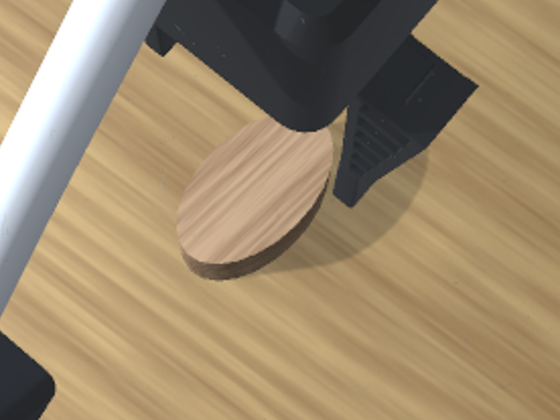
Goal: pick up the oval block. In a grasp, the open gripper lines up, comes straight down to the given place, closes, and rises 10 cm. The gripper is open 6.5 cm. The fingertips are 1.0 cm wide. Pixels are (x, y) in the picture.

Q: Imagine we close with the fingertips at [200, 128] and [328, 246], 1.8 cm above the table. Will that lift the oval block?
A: Yes.
